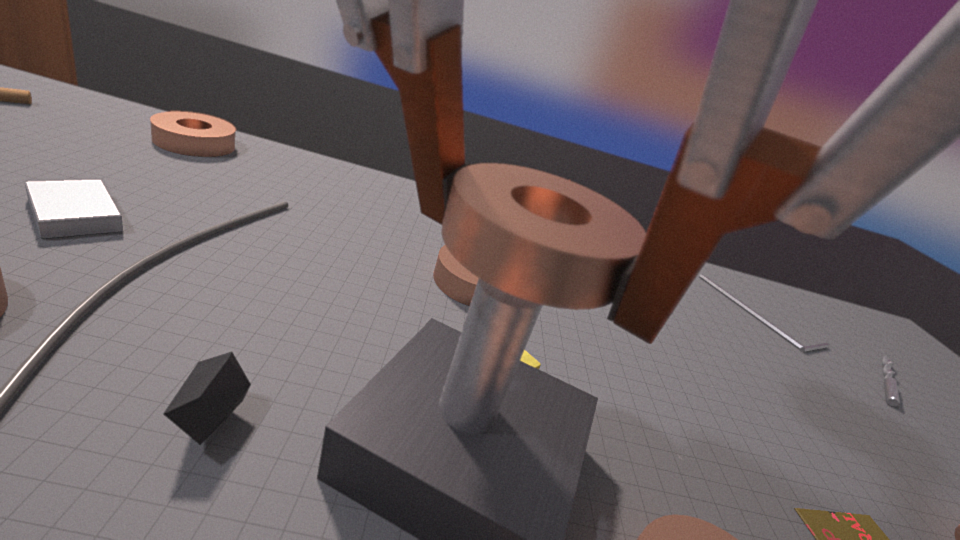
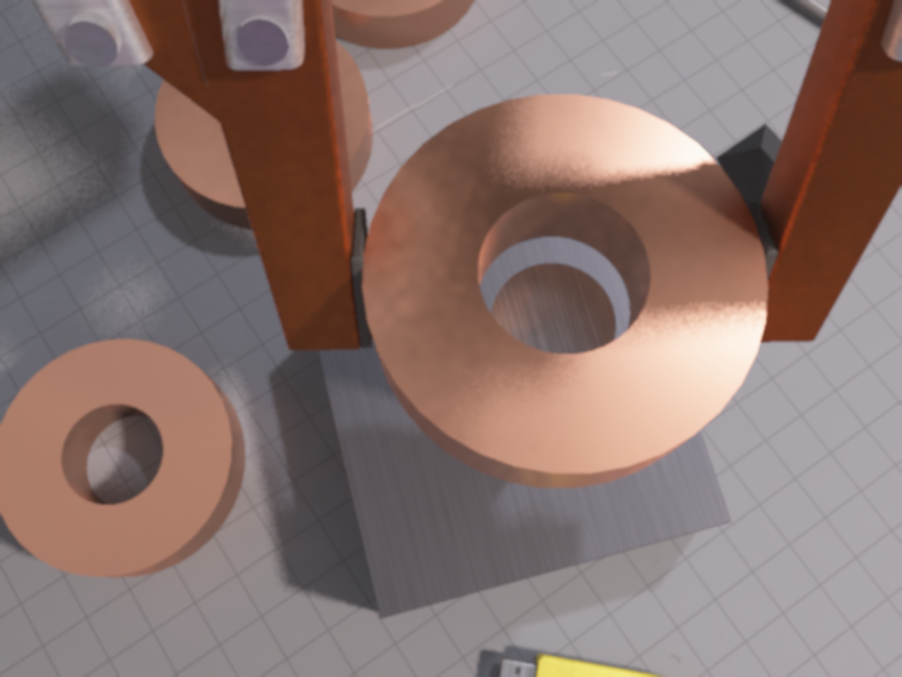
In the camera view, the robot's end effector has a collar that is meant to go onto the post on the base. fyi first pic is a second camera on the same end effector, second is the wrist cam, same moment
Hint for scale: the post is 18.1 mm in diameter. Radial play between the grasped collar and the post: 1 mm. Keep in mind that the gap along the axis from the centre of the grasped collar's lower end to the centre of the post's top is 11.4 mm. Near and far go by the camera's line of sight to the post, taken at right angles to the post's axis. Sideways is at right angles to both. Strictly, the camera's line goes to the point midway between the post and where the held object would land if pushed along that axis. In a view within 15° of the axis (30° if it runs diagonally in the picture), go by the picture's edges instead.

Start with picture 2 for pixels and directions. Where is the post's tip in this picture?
(553, 322)
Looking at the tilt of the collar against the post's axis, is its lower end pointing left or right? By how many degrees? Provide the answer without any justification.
1° right
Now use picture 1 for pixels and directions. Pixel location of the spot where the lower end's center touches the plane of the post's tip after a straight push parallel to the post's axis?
(519, 288)
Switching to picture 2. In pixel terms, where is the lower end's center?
(552, 307)
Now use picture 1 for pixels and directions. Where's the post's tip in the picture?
(512, 287)
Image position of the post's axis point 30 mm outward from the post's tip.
(551, 180)
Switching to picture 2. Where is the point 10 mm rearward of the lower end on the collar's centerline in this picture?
(561, 281)
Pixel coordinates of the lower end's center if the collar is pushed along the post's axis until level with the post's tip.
(543, 331)
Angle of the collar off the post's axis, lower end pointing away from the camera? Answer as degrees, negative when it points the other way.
-1
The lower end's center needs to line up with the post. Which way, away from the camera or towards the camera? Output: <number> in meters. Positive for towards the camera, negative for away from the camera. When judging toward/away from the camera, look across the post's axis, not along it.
-0.0019
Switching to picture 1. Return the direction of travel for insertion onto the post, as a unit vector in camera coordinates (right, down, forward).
[-0.27, 0.84, 0.47]
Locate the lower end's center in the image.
(533, 251)
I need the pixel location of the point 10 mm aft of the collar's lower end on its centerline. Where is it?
(546, 216)
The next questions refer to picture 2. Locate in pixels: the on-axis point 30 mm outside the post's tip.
(585, 245)
